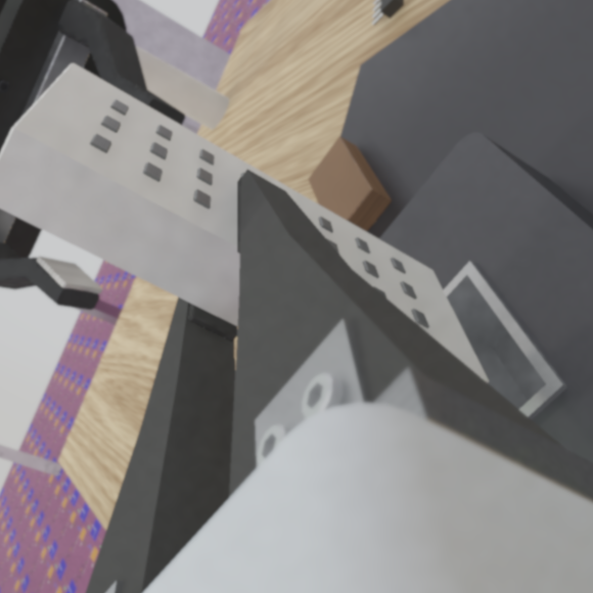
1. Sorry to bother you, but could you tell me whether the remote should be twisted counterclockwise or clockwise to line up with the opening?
Counterclockwise
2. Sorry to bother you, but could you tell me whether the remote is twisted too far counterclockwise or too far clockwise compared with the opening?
Clockwise
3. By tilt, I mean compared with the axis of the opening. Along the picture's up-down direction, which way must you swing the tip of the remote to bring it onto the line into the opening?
Upward
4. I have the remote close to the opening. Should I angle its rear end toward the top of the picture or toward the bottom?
Bottom
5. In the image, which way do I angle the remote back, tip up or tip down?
Tip up
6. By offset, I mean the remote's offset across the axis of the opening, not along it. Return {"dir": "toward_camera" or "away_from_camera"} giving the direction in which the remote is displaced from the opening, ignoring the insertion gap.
{"dir": "toward_camera"}
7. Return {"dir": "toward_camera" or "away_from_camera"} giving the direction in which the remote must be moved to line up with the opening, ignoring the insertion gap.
{"dir": "away_from_camera"}
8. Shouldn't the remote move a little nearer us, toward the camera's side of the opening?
No
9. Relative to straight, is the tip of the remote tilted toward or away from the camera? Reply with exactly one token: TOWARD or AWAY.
TOWARD
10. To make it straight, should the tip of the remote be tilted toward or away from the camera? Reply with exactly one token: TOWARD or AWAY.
AWAY
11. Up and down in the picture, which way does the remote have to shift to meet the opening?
Up
